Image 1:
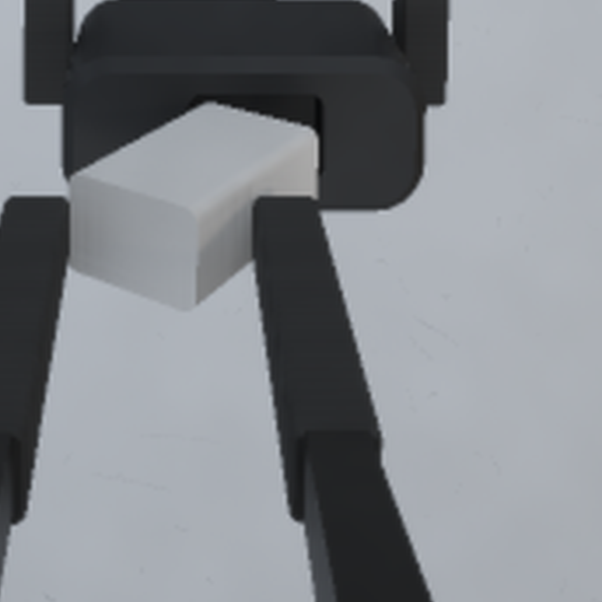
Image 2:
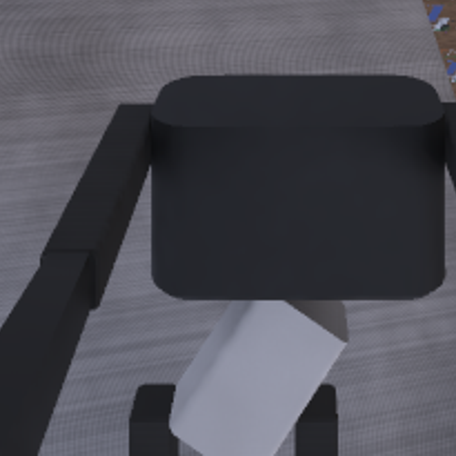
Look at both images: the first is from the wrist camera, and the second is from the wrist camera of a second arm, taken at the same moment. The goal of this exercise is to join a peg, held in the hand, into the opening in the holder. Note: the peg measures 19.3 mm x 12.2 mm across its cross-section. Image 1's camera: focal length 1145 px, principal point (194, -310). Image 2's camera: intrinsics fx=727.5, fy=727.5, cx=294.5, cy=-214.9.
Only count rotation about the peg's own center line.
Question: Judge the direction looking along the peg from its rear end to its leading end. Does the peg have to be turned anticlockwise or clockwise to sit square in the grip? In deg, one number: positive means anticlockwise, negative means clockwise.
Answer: 1
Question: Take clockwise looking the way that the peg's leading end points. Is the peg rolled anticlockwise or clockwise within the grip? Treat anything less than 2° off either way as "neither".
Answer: neither
